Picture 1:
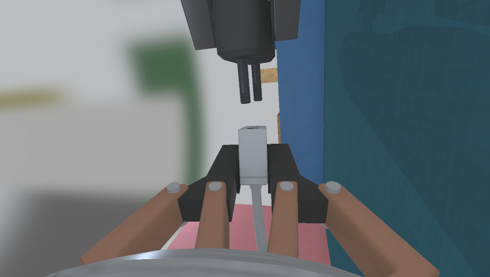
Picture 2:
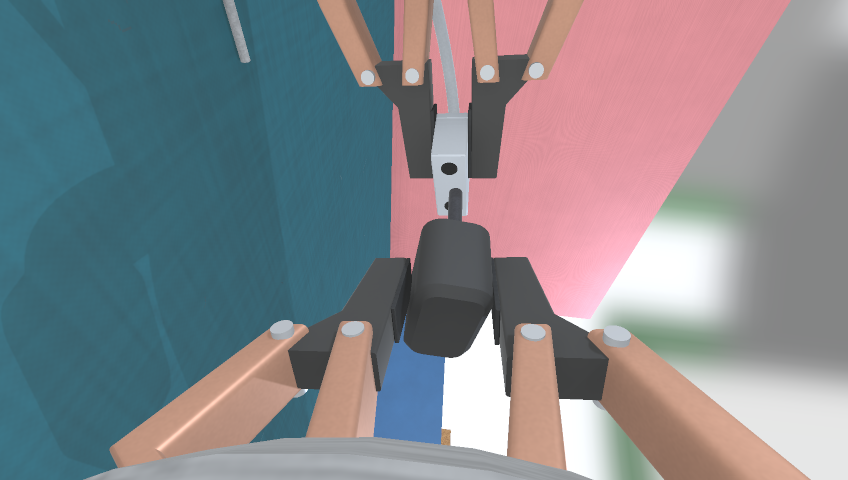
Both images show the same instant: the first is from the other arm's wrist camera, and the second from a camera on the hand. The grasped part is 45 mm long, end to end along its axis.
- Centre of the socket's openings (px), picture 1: (254, 127)
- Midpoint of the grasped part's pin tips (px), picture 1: (252, 102)
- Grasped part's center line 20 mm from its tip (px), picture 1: (249, 57)
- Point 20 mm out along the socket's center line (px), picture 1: (252, 84)
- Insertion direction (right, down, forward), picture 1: [0.03, 1.00, 0.09]
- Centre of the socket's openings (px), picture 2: (450, 188)
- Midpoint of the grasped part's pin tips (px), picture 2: (449, 213)
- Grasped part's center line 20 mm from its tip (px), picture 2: (447, 257)
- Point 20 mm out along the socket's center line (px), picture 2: (446, 232)
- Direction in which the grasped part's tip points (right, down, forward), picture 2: [0.07, -0.73, 0.68]
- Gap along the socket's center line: 11.9 mm
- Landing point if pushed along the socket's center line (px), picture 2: (451, 188)
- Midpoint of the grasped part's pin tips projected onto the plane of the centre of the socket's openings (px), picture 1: (253, 127)
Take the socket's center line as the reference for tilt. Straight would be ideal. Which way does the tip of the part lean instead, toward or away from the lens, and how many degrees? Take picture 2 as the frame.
Away from the lens, 6°
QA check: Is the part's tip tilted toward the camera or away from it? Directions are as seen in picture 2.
The tip is tilted 6° away from the camera.
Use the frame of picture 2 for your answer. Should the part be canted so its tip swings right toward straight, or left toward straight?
Right
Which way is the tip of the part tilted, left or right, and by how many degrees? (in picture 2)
Left, 2 degrees
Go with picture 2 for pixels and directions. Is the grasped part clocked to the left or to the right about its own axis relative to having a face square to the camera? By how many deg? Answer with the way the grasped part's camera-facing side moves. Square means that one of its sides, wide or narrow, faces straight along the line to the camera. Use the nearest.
10° right
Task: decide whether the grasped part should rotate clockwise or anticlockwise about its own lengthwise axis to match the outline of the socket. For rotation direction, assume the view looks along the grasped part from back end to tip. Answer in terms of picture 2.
Anticlockwise
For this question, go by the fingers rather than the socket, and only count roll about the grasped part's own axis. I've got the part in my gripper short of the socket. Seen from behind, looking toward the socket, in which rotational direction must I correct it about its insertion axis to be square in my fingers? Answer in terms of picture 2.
Counter-clockwise
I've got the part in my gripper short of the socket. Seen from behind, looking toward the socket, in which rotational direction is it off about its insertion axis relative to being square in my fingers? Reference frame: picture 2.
Clockwise
